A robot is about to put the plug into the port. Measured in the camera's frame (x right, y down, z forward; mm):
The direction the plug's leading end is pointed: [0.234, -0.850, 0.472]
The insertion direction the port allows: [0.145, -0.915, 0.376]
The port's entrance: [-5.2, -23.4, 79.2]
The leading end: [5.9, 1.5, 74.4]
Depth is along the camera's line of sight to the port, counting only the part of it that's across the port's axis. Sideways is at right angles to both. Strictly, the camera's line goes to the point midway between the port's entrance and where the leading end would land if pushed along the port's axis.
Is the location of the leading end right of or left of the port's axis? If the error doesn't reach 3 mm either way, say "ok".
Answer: Right
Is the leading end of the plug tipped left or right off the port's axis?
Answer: Right
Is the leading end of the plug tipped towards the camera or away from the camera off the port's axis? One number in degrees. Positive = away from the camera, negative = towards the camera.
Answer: 6
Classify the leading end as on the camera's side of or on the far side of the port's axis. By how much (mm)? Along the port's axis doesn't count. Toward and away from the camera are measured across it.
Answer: 4 mm to the far side
